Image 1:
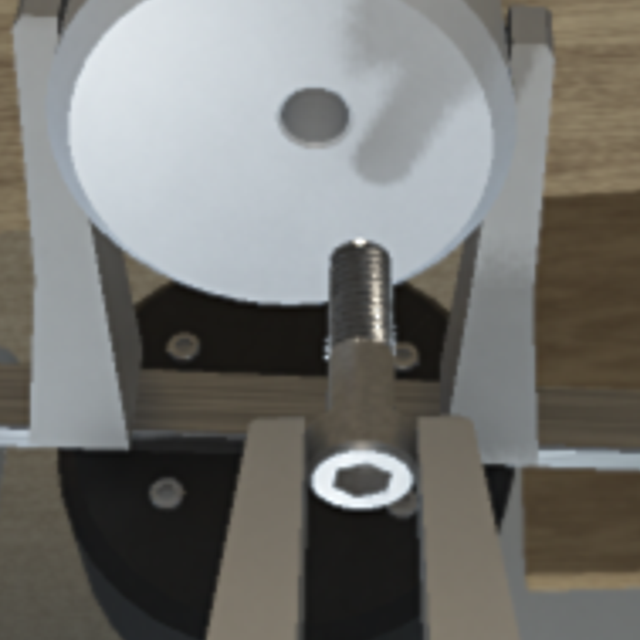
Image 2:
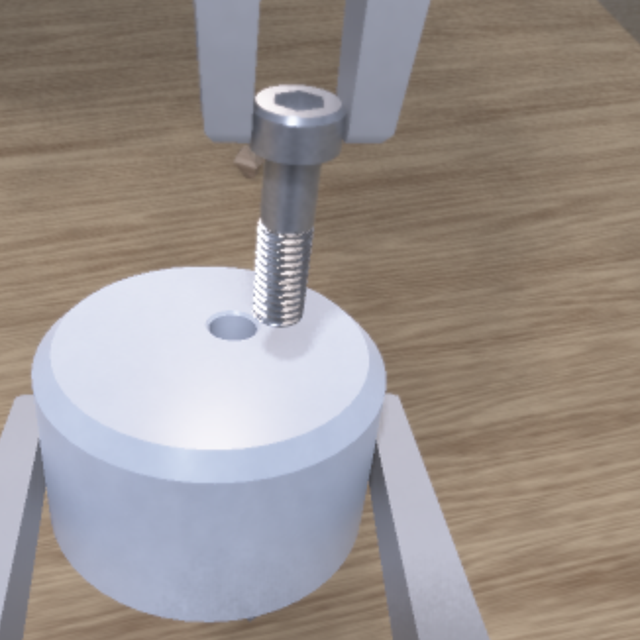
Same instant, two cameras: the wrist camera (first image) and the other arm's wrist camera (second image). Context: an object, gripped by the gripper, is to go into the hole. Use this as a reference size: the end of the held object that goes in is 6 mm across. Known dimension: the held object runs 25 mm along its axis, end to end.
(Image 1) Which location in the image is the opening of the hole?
[315, 118]

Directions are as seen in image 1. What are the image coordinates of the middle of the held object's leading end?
[360, 260]

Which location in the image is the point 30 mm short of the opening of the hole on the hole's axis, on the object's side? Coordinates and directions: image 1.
[308, 352]

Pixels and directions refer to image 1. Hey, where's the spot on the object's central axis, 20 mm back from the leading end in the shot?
[361, 431]

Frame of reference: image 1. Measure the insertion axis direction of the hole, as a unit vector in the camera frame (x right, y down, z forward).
[-0.03, -0.72, 0.70]

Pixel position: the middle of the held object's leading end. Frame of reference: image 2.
[277, 313]

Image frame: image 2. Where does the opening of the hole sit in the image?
[232, 325]

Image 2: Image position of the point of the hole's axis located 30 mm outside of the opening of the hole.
[243, 95]

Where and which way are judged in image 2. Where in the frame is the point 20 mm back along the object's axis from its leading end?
[293, 149]

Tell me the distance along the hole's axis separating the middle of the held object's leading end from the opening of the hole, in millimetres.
8.3 mm

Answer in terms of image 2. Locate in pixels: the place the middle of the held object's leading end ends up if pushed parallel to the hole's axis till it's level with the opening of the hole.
[273, 371]

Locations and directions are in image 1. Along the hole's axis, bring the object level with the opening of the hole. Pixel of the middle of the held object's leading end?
[359, 203]

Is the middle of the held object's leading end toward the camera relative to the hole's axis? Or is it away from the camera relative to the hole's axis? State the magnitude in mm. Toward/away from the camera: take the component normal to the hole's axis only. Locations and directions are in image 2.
Toward, 9.6 mm

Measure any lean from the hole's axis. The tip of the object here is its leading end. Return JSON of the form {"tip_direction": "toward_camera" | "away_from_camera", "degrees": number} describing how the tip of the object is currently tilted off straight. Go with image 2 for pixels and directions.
{"tip_direction": "away_from_camera", "degrees": 4}

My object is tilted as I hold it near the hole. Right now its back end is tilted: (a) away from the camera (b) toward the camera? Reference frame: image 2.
b

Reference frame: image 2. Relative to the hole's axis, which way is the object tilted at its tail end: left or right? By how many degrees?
Right, 1 degree

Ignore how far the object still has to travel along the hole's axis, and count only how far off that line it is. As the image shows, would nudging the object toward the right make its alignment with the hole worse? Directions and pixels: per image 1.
Yes

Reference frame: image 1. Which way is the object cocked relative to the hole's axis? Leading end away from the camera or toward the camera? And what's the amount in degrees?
Toward, 4 degrees

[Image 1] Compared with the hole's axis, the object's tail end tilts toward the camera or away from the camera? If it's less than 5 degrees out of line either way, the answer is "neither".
neither
